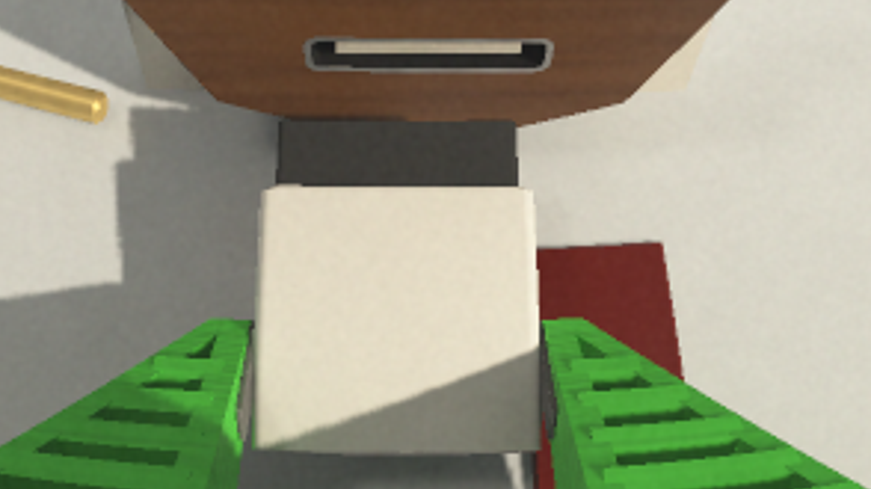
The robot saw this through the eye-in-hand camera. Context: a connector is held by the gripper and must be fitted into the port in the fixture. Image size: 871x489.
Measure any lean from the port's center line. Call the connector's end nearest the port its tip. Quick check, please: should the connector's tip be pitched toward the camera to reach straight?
No
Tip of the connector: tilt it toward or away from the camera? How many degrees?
Away, 12°
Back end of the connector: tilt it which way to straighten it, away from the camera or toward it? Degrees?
Toward the camera, 12°
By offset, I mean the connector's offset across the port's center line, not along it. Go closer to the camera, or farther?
Closer.
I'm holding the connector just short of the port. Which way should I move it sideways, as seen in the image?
Right.
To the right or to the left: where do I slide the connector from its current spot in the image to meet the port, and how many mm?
To the right, 4.0 mm
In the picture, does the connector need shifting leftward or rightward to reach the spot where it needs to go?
It needs shifting rightward.
